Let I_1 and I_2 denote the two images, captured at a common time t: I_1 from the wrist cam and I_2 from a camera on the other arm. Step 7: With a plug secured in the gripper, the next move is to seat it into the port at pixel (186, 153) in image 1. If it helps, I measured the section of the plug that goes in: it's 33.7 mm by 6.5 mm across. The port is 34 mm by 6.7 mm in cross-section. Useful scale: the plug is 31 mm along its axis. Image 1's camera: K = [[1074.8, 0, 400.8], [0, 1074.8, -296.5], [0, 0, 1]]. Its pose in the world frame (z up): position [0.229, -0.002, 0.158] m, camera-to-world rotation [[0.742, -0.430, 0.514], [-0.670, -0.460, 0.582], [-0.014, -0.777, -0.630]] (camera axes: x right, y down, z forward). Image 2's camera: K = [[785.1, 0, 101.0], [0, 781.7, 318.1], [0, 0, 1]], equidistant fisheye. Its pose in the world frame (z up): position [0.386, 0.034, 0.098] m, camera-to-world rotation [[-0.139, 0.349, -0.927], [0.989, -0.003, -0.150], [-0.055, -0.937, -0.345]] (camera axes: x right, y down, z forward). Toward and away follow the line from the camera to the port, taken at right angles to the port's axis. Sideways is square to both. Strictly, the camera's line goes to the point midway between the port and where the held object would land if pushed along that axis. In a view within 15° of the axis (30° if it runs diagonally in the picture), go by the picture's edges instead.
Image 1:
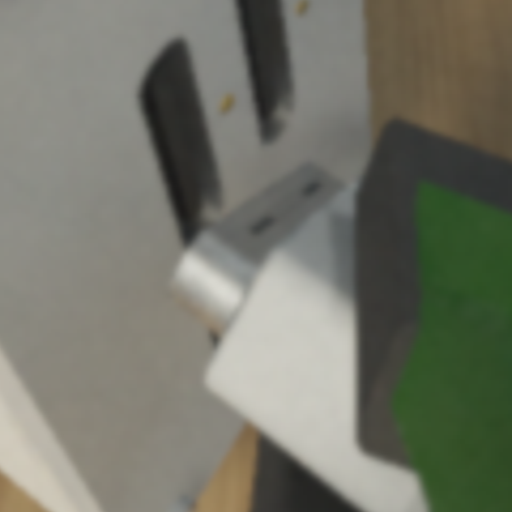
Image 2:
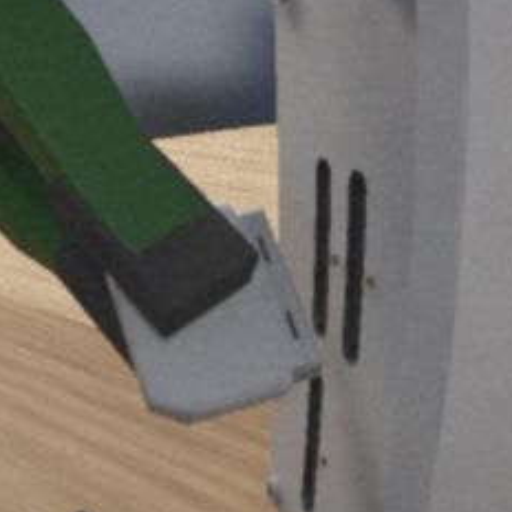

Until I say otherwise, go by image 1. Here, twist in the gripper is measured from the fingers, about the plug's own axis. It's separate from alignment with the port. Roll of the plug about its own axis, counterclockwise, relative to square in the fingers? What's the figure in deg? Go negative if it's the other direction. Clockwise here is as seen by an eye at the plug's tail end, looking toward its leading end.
-7.5
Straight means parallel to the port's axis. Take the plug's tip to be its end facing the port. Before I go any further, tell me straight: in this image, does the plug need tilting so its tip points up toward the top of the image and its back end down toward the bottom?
No
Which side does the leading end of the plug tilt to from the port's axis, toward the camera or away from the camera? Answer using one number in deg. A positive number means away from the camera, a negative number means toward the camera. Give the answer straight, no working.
-9.2
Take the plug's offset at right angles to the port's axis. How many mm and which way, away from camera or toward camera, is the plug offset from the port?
6 mm away from the camera.
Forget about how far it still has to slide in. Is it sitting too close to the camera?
No
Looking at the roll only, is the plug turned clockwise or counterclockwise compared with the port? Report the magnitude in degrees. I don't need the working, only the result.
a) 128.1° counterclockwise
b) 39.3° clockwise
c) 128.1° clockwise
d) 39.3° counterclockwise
d
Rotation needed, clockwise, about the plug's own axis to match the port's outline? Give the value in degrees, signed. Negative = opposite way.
39.3
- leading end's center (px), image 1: (247, 218)
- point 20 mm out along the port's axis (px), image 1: (361, 262)
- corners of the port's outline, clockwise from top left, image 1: (183, 24), (227, 208), (188, 263), (132, 84)
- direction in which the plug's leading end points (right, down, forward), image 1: [-0.85, -0.44, 0.29]
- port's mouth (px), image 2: (321, 250)
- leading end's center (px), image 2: (289, 288)
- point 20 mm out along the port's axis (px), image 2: (217, 259)
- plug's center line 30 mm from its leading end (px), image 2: (130, 332)
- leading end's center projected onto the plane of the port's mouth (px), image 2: (321, 285)
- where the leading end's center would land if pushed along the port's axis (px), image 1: (196, 185)
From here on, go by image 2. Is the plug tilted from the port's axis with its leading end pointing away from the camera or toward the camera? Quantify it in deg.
toward, 3.5°
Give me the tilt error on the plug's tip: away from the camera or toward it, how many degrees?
Toward the camera, 3.5°
